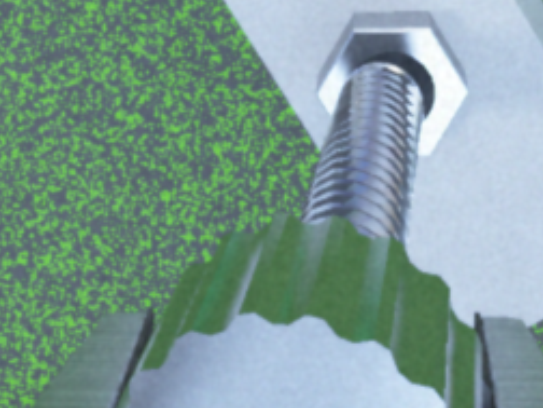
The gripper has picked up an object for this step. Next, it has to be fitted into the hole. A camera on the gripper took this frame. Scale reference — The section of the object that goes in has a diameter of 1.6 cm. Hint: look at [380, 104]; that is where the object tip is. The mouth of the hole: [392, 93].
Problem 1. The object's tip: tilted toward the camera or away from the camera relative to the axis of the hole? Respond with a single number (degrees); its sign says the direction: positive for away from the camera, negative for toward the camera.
6
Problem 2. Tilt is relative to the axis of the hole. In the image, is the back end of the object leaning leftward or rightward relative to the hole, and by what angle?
Leftward, 7°
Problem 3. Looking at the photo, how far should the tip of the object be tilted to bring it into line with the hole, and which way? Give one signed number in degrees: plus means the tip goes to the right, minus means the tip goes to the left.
-7°
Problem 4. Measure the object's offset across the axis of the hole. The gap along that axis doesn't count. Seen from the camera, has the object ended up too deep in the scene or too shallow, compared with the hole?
Too shallow
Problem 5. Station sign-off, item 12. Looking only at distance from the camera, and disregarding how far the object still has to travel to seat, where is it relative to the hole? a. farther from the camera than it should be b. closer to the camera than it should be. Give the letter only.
b
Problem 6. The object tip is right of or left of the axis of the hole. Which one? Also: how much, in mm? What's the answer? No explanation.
Left, 2.2 mm
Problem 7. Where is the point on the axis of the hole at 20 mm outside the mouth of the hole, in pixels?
[394, 174]
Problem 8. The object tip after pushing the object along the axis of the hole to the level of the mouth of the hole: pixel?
[380, 85]
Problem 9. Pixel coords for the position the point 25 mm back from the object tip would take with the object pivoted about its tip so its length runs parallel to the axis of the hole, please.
[381, 216]
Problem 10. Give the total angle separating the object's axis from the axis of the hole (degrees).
9°
